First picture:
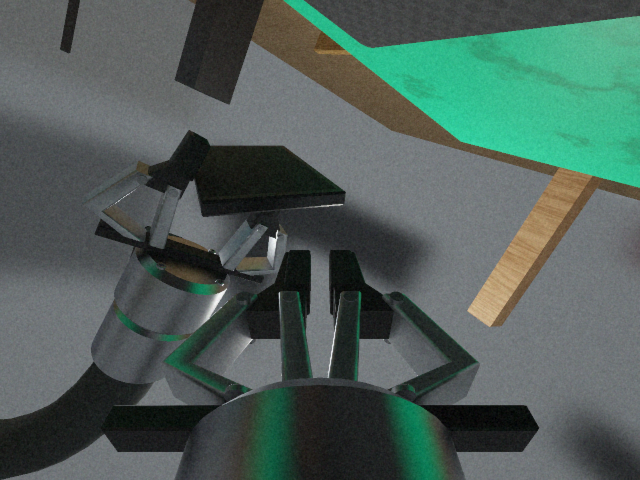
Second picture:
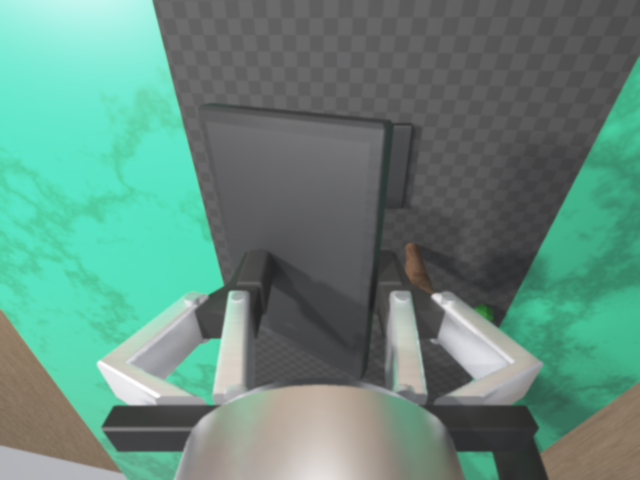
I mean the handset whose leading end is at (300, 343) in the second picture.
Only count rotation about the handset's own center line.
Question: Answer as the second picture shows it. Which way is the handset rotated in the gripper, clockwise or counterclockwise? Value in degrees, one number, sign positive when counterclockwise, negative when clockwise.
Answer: -31
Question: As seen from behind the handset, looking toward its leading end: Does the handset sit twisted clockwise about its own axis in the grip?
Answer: Yes
